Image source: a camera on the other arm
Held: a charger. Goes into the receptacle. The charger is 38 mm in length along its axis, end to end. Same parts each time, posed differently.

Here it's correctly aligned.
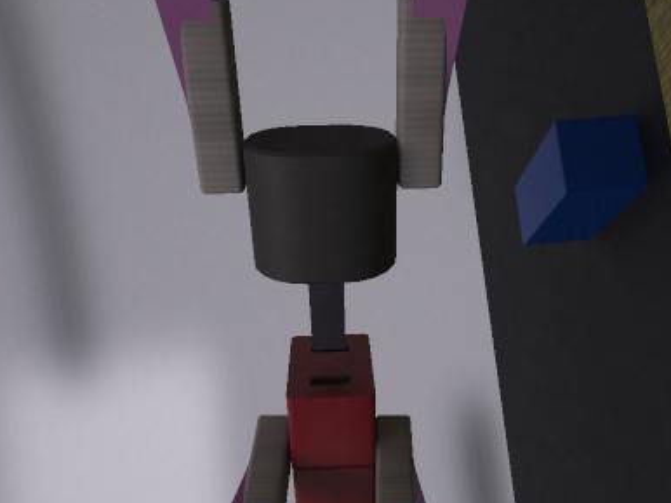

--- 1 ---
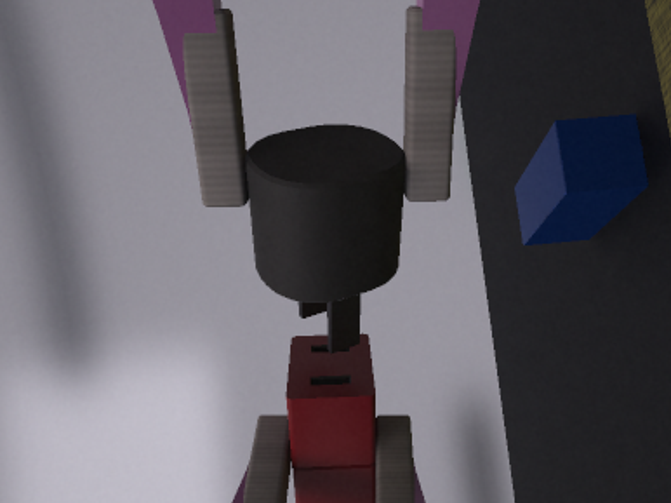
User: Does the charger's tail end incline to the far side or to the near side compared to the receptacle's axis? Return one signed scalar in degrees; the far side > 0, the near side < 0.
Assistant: -10
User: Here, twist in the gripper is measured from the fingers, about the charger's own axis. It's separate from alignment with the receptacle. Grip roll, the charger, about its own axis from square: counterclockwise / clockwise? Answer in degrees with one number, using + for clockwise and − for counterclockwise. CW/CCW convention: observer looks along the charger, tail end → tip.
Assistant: -27
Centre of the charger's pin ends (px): (328, 330)
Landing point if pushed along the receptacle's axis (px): (329, 357)

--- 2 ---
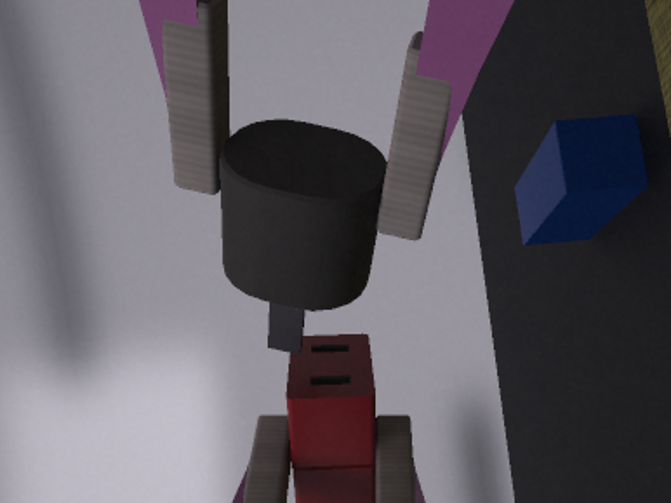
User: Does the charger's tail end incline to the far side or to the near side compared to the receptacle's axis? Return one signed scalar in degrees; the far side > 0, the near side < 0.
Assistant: -17
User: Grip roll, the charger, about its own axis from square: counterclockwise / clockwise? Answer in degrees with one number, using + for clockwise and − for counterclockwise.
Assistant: 0
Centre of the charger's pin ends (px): (293, 328)
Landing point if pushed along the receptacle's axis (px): (295, 362)

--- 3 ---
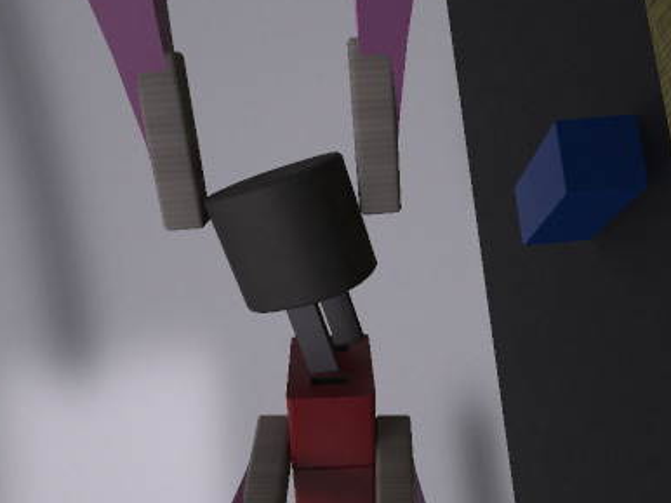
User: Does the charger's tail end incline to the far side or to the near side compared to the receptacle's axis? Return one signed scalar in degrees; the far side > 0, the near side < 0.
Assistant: +8
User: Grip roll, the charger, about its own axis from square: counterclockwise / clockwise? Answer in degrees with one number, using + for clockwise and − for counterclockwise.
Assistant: +25
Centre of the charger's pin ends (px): (339, 356)
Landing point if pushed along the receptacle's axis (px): (339, 363)

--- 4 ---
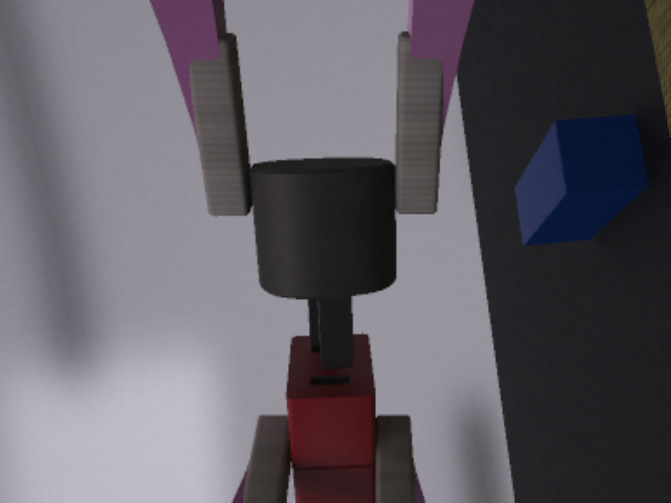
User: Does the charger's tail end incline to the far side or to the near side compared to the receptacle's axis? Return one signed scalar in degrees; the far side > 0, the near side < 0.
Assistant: +8
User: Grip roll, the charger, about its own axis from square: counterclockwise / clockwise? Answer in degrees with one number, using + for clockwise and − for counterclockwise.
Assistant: -13
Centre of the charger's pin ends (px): (331, 355)
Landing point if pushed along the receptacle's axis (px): (331, 363)

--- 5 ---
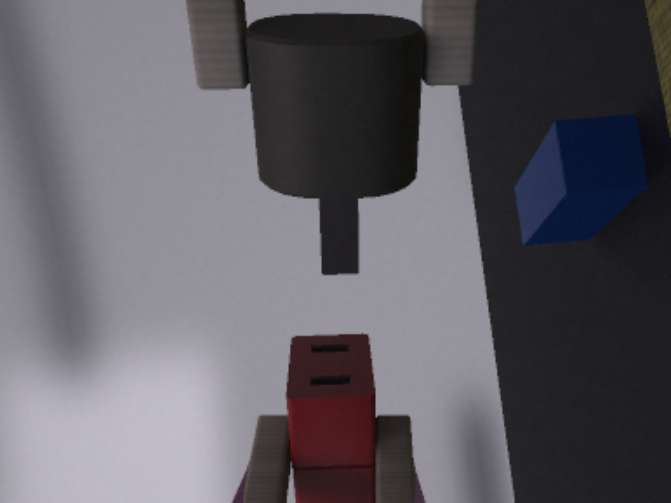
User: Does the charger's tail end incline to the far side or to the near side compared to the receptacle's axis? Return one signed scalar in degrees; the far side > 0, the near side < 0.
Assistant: -6
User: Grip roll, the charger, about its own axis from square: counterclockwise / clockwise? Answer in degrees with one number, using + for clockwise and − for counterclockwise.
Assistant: 0
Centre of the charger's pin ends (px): (339, 256)
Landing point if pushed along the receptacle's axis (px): (343, 371)
